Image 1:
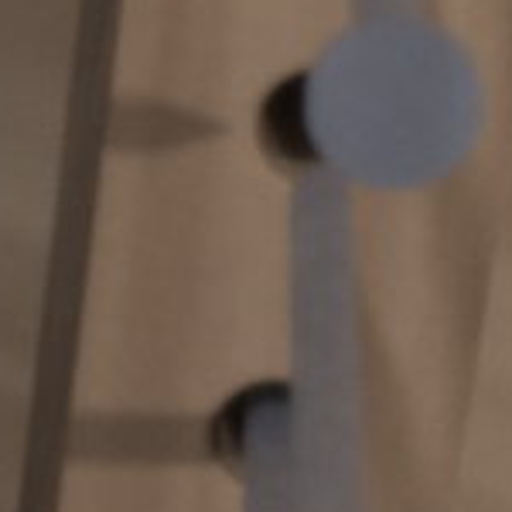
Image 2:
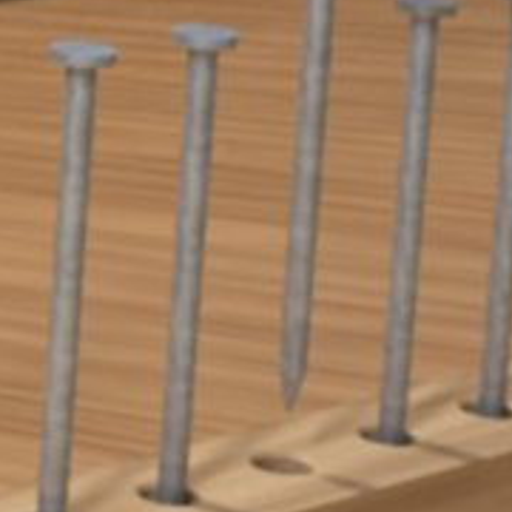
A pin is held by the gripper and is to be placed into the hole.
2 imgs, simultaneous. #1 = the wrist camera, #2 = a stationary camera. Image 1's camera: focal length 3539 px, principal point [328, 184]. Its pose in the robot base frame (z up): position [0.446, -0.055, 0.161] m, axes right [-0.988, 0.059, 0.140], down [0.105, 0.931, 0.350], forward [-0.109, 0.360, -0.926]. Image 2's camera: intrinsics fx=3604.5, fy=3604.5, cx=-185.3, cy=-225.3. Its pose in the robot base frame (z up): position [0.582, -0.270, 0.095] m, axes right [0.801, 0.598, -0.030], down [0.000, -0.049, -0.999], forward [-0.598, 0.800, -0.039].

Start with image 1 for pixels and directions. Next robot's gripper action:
It's lined up and straight, so guide it straight in.
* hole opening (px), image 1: [318, 132]
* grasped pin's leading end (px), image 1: [319, 169]
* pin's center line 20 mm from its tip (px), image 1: [325, 357]
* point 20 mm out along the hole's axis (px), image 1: [323, 309]
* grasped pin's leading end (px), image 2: [288, 411]
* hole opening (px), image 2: [284, 463]
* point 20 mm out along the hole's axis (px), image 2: [301, 234]
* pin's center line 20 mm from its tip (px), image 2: [306, 182]
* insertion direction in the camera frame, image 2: [-0.06, 0.99, 0.14]
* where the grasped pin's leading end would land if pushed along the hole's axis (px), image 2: [284, 463]
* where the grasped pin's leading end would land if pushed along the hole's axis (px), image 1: [318, 132]
